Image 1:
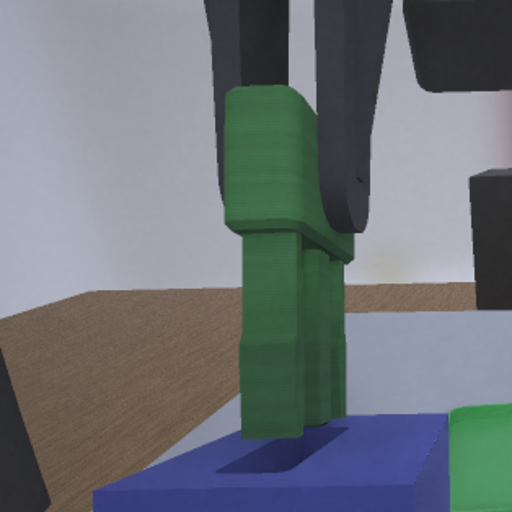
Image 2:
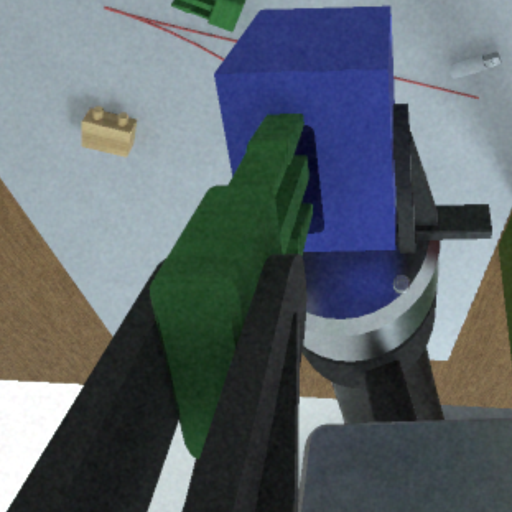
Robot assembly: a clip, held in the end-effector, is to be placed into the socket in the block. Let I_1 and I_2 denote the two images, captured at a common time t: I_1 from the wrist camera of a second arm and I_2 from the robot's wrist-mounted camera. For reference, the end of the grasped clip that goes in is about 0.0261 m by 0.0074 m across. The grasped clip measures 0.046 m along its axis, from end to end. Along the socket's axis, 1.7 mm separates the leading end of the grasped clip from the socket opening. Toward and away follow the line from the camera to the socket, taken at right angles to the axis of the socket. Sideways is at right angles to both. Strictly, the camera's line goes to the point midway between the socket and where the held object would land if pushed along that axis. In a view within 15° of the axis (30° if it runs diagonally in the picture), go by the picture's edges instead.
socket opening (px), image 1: [293, 446]
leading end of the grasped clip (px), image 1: [301, 426]
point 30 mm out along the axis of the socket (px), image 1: [291, 234]
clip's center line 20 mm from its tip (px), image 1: [300, 295]
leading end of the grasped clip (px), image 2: [290, 165]
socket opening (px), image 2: [298, 182]
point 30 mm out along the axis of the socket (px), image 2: [264, 303]
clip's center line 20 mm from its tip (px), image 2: [264, 232]
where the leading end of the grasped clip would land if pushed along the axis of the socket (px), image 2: [292, 160]
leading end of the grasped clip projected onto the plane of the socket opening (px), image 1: [301, 437]

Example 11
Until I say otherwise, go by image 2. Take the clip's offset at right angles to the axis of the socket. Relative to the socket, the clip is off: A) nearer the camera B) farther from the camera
A

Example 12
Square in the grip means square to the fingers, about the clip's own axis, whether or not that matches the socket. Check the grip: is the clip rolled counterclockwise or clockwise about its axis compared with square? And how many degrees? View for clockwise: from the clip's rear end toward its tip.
0 degrees

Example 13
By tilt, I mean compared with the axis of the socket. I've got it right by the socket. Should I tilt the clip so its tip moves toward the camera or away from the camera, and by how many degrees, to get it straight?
Tip toward the camera, 3°

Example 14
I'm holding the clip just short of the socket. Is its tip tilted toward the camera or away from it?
Away from the camera.

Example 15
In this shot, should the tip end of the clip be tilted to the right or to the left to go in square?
It should be tilted to the left.

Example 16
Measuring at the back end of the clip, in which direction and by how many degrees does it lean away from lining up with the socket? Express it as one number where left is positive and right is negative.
+2°
